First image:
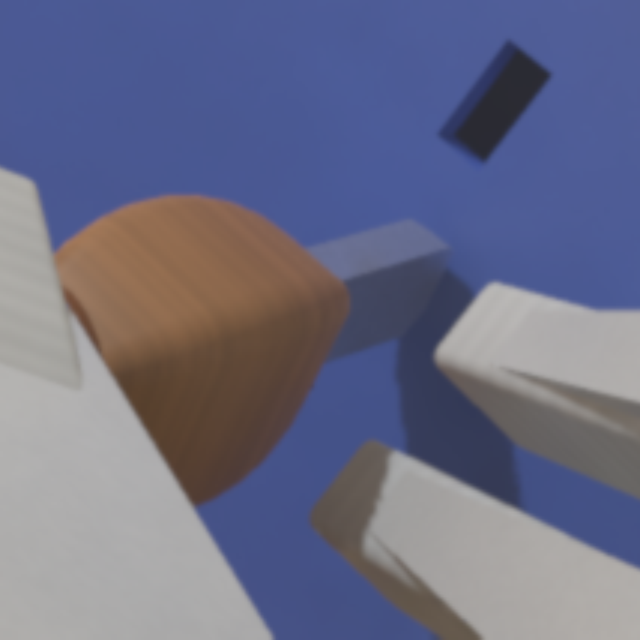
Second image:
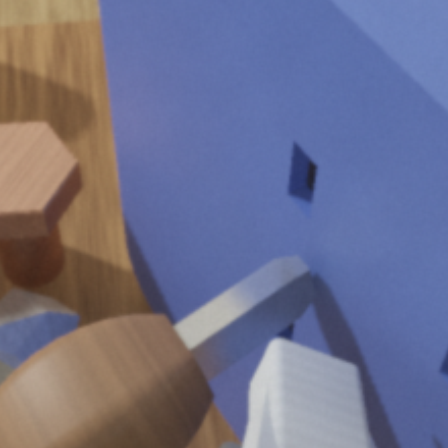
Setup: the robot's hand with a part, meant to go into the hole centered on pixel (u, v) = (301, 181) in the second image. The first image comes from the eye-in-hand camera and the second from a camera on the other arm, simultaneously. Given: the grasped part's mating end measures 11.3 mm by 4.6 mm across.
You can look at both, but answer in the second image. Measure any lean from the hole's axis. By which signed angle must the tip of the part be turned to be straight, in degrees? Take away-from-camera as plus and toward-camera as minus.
+10°

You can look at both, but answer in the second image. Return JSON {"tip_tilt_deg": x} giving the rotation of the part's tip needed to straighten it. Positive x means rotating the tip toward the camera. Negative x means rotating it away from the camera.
{"tip_tilt_deg": -10}

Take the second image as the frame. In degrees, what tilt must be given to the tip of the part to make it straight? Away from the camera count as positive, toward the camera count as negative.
+10°

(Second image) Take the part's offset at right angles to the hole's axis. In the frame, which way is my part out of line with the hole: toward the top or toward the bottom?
bottom

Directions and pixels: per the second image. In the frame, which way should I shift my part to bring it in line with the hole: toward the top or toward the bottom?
top

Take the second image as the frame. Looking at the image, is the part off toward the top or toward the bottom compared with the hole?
It's off toward the bottom of the image.

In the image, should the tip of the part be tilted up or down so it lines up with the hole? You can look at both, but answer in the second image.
down

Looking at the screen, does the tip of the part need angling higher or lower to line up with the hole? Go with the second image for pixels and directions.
Lower

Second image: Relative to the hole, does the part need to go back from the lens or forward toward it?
Forward toward the lens, 13 mm.

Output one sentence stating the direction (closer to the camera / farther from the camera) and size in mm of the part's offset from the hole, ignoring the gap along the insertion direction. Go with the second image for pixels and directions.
The part is 13 mm farther from the camera.

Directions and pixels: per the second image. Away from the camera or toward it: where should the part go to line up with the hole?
Toward it
